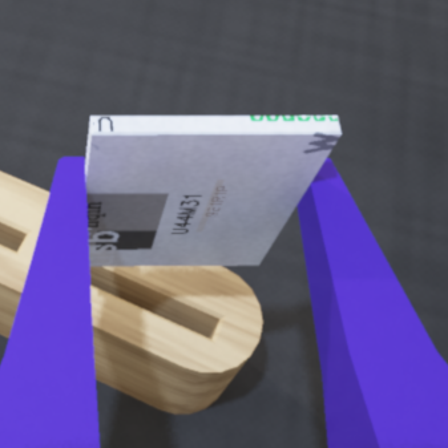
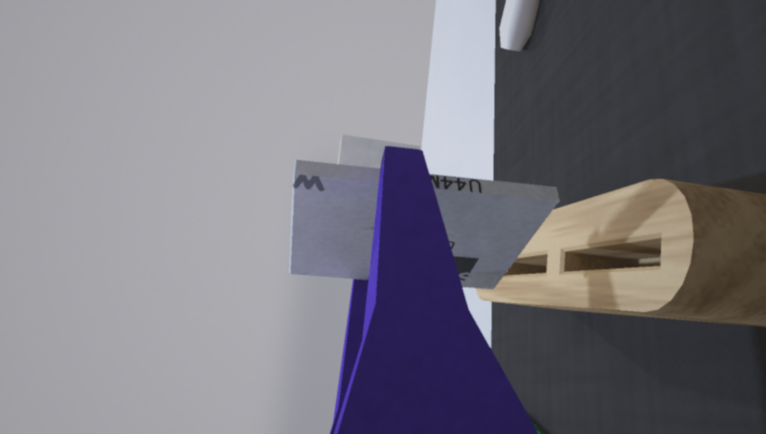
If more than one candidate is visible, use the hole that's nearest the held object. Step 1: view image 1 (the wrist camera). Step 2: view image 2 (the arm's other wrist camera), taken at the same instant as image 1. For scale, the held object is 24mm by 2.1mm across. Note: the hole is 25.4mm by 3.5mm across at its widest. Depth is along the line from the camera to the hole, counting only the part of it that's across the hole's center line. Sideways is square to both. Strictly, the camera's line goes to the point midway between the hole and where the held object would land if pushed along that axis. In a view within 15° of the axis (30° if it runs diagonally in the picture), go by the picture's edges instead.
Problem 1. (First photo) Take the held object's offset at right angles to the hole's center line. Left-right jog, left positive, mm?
2.6 mm
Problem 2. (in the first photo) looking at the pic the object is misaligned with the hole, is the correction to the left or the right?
to the left
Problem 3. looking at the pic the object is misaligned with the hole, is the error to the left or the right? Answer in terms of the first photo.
to the right
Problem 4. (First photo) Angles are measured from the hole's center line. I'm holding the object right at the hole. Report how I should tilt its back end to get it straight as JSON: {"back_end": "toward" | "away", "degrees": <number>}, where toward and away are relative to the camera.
{"back_end": "away", "degrees": 2}
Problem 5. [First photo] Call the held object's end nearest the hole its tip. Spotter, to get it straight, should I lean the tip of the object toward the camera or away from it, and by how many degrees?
Toward the camera, 2°
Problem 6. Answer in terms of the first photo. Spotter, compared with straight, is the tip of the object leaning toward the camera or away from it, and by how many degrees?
Away from the camera, 2°
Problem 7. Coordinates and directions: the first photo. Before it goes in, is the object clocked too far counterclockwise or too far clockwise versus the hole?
counterclockwise
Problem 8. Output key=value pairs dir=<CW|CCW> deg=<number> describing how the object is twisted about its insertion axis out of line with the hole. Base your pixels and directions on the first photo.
dir=CCW deg=26
